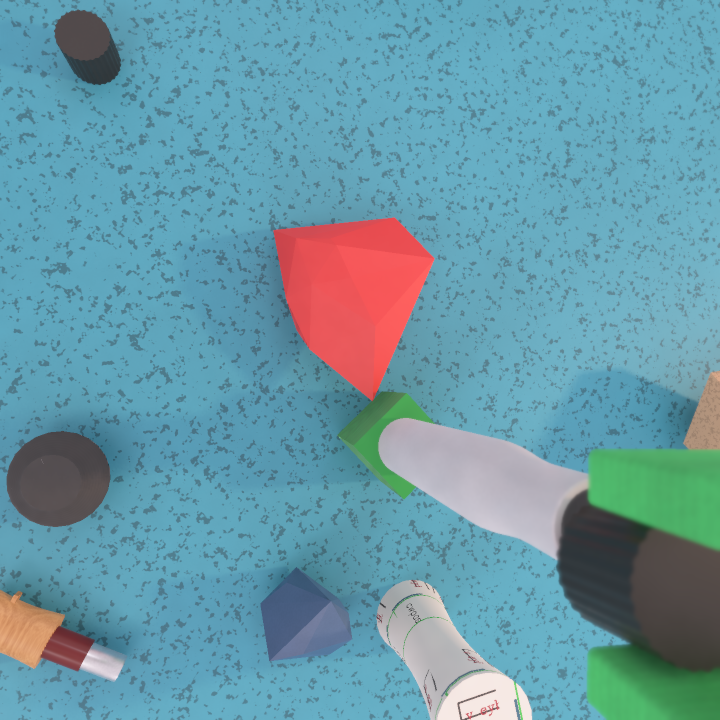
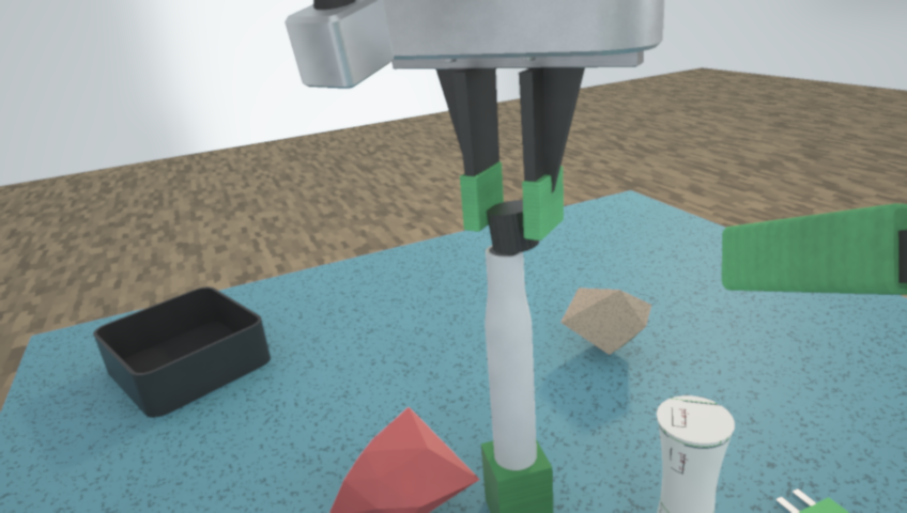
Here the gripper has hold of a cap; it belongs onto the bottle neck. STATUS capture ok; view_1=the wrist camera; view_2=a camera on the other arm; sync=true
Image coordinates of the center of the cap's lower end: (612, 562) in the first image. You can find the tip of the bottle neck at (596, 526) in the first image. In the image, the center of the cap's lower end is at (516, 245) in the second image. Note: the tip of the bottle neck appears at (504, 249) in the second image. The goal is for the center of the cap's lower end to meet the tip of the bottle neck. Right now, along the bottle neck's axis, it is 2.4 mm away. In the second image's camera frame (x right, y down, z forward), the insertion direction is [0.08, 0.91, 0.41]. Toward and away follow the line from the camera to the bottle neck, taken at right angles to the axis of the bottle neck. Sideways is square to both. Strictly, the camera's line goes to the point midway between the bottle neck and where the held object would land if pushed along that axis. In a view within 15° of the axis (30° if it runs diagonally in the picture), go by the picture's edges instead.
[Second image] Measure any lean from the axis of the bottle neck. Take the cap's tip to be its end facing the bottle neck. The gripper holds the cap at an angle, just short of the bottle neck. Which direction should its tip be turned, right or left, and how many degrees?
Left, 6 degrees

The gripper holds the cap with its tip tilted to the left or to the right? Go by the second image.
The tip is tilted to the right.
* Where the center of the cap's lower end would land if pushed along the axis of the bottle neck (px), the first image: (603, 558)

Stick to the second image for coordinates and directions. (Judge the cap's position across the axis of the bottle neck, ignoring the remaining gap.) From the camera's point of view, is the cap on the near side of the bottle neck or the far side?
The near side.

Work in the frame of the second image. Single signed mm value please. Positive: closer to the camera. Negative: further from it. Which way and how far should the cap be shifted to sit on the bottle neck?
-1.3
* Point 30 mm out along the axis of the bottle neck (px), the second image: (500, 187)
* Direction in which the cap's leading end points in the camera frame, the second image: [0.19, 0.92, 0.34]
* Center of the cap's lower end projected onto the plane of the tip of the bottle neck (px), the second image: (516, 250)
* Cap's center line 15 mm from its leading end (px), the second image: (510, 214)

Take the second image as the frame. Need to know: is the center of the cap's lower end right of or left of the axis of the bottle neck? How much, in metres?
Right, 0.0055 m

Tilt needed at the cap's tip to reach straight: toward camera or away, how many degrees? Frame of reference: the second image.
Away, 3°

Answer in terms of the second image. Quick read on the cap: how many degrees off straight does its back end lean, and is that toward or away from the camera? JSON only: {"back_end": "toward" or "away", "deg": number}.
{"back_end": "away", "deg": 3}
